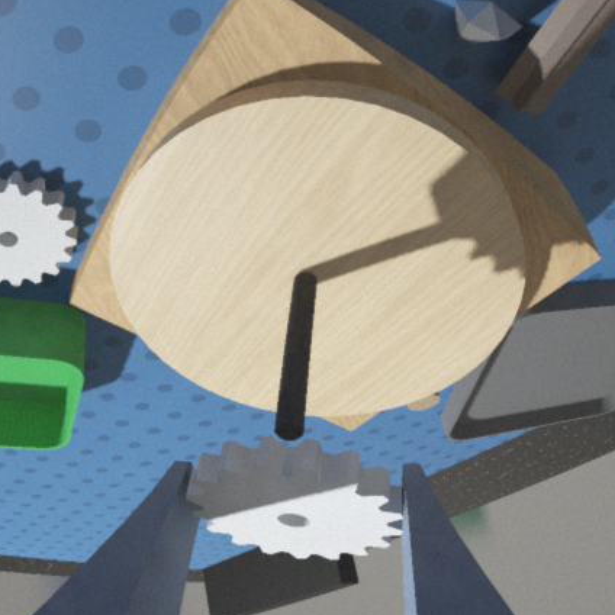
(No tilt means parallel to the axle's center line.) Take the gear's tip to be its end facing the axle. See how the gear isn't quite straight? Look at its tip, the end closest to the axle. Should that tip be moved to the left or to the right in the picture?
Left

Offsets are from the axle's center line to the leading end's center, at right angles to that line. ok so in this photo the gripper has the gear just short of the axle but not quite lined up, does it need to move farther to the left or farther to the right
farther to the left

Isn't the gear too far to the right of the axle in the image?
Yes

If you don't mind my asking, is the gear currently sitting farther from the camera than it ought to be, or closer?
farther
